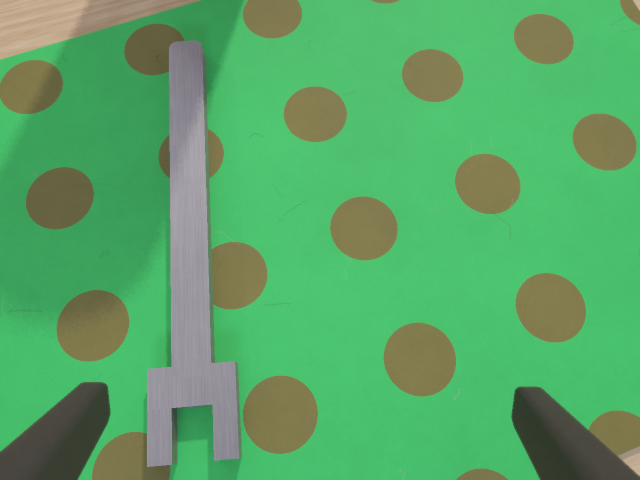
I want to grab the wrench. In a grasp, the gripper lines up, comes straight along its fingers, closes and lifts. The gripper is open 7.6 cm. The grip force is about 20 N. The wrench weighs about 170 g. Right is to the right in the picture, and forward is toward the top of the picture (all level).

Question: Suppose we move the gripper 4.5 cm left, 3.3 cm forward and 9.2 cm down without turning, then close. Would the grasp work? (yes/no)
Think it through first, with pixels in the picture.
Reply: Open fingertips: (81, 313) and (292, 316)
Their height above the table: 0.7 cm
Way in: clear.
The fingers overlap it by 0.5 cm from their tips.
Width at the pads: 1.4 cm
Once gripped, the pads press on it about 5° from head-on.
Weight: about 170 g
Center of mass: (191, 249)
The pads can hold that.
Answer: yes

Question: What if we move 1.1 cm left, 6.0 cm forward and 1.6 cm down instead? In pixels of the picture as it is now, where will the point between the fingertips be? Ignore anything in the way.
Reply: (269, 154)
